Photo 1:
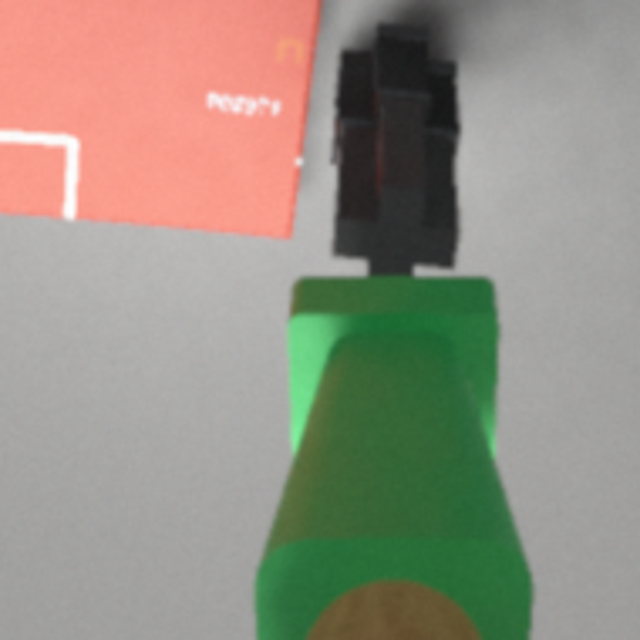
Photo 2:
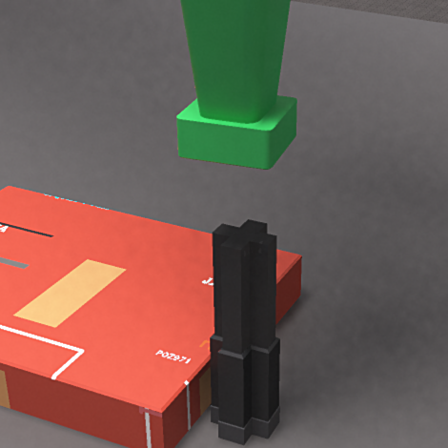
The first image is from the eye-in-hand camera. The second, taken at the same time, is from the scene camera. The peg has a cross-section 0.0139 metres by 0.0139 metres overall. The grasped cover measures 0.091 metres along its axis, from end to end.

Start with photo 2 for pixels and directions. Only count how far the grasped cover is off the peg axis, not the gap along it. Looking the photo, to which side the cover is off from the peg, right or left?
Left
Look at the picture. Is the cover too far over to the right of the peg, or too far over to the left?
left
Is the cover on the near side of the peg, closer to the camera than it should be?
Yes
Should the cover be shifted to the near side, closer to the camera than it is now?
No
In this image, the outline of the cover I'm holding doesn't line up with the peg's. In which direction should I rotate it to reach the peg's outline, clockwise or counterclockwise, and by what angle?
Clockwise, 7°.
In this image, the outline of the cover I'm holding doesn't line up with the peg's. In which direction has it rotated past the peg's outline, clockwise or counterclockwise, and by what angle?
Counterclockwise, 7°.
